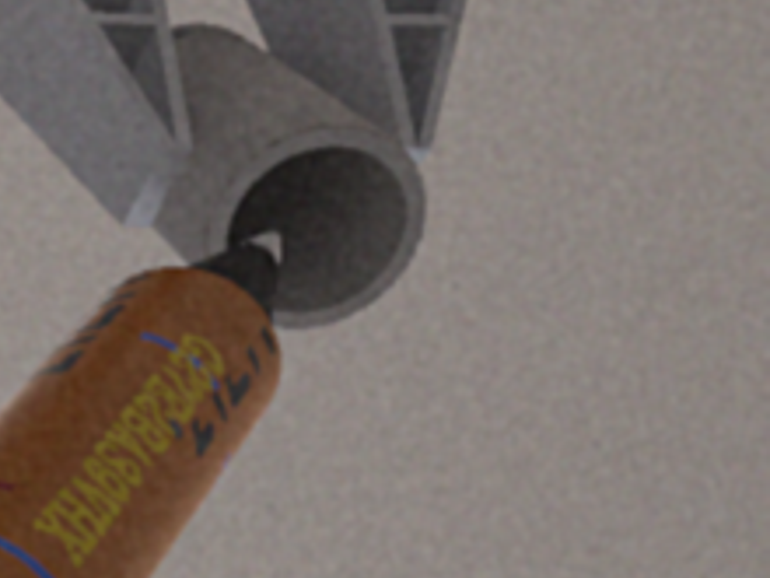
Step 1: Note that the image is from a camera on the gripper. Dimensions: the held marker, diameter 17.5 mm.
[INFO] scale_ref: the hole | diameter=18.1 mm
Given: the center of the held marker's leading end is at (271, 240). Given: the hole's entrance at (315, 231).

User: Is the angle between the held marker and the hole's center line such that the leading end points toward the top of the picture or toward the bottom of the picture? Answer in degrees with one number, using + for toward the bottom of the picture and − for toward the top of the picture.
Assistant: -5.5

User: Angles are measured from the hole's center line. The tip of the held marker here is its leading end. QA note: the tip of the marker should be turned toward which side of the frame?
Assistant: Left

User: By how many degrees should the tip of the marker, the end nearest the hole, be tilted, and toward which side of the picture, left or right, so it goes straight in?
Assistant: 33.9° to the left

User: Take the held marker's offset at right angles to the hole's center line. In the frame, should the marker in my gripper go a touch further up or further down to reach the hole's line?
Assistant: down

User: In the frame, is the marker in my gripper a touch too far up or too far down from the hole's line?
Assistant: up
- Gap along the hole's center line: 5.1 mm
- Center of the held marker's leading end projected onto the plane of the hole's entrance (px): (253, 224)
